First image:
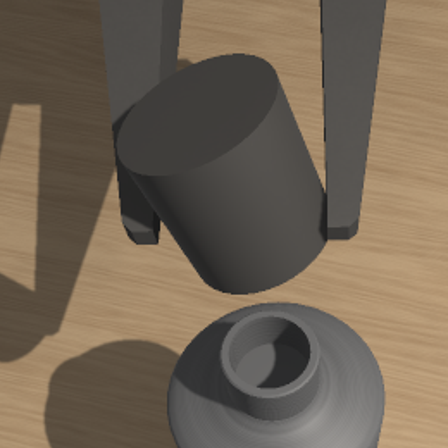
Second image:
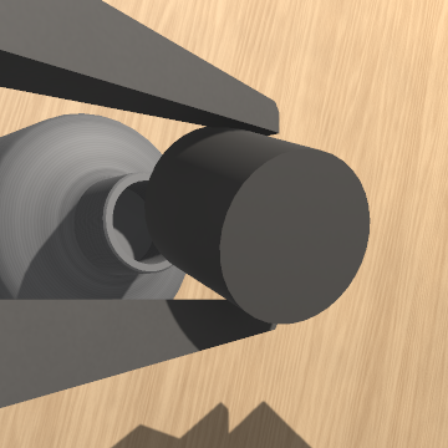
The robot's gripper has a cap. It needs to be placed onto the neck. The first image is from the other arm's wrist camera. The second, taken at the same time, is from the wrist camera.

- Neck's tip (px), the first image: x=269, y=351
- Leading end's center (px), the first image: x=262, y=237
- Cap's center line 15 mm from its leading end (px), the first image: x=225, y=167
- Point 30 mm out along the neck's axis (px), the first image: x=257, y=262
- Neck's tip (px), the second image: x=149, y=222
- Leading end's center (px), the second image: x=215, y=202
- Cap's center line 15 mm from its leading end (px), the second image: x=262, y=223
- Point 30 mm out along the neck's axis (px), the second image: x=247, y=209
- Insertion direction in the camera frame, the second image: [-0.70, 0.00, 0.72]
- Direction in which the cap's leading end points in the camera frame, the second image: [-0.56, -0.31, 0.77]
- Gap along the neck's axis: 2.88 cm
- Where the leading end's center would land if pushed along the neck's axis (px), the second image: x=123, y=216
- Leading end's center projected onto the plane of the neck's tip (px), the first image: x=273, y=325
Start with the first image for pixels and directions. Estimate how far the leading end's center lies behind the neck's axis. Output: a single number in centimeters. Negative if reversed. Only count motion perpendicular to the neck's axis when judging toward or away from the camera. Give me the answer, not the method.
0.59
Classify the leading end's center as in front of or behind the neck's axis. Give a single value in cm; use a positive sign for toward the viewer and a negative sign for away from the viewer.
-0.59
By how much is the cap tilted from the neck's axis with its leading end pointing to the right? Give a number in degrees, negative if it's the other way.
16.8
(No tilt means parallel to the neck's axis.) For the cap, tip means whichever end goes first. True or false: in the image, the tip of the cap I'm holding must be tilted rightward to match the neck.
False
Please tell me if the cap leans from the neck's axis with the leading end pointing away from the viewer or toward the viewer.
Toward
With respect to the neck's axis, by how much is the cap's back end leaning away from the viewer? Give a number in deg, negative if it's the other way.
10.6
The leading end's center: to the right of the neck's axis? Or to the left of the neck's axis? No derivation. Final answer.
Right
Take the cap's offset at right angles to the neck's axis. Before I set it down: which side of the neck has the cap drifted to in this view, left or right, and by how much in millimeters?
Right, 1.5 millimeters
